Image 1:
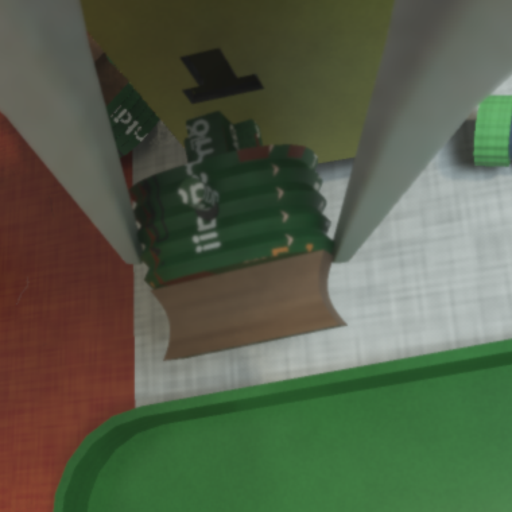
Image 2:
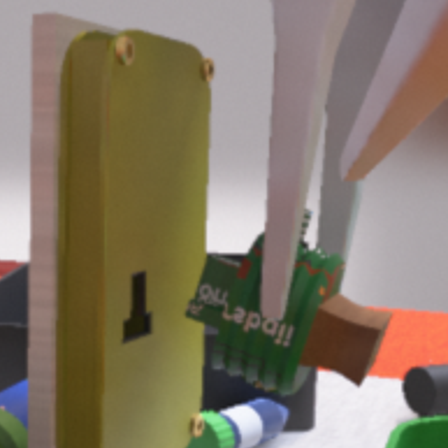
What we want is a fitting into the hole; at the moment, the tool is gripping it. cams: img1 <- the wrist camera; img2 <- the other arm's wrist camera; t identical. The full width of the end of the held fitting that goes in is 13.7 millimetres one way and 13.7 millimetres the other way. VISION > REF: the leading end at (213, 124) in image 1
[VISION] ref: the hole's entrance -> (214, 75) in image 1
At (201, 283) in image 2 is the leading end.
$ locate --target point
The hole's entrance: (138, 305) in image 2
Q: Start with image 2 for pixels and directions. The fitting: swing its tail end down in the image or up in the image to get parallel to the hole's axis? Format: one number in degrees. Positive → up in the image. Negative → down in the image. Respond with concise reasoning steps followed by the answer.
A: Leading end at (201, 283)
30 mm back along its center line: (332, 331)
If it were straight, that would be at (336, 295)
The difference has a component of 36.4 px down in the image
At about 4.8 px/mm, that's 36.4 / 4.8 = 7.6 mm
Its tail end leans asin(7.6 / 30) = 15° that way, so its leading end points up in the image
Final answer: +15
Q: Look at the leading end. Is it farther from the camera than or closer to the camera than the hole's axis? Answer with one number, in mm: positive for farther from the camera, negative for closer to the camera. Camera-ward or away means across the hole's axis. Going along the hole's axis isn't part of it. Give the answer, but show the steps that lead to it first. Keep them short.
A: Image 2: leading end at (201, 283), hole at (138, 305)
Image 1: leading end at (213, 124), hole at (214, 75)
Let g be the gap along the axis, d the offset away from image 2's camera, and s the offset downward in image 2
s ≈ -6.1 mm
In image 2 it looks 13.3 mm out along the axis: 0.9 g + 0.43 d + 0.01 s = 13.3
In image 1 it looks -0.1 mm across the axis (right is positive): 0.98 d + 0.21 s = -0.1
Solving: g = 14.3 mm, d = 1.2 mm
Final answer: +1.2
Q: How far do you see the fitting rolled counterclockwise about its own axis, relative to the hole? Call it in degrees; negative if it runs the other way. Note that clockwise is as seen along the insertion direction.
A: -3
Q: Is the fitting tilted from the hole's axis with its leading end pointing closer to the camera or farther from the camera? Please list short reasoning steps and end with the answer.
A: If it were straight, the fitting would be seen about 68° from end-on
It's seen about 77° from end-on
Its tail end leans 77 - 68 = 9° farther from the camera, so its leading end points closer to the camera
Final answer: Closer
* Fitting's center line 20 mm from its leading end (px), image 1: (234, 233)
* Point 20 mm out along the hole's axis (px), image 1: (213, 170)
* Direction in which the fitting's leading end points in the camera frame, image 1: [-0.19, -0.98, 0.06]
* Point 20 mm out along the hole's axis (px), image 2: (221, 313)
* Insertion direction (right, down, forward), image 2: [-0.88, -0.07, 0.46]
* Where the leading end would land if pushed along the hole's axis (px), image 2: (143, 278)
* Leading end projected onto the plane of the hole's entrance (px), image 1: (213, 55)
